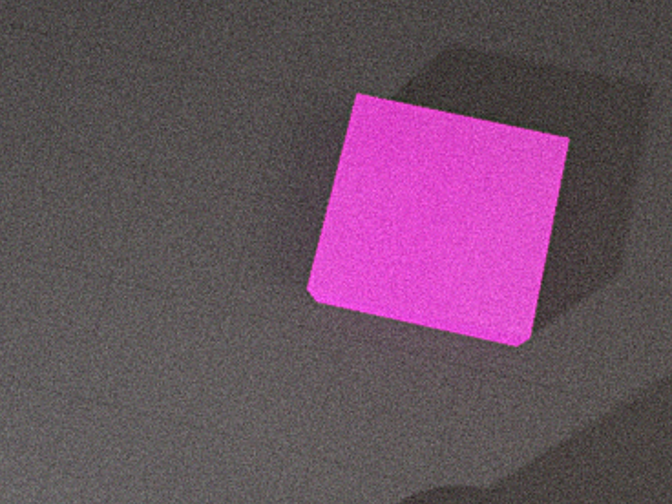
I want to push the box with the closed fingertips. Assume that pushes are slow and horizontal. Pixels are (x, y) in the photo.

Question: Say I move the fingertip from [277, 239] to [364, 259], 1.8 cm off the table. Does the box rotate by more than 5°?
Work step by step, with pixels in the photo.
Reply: In the photo, it goes mostly right.
The center of mass is at [438, 222].
The push's line passes below the center of mass.
Pushing right, below the center of mass, turns it counterclockwise.
Answer: Yes
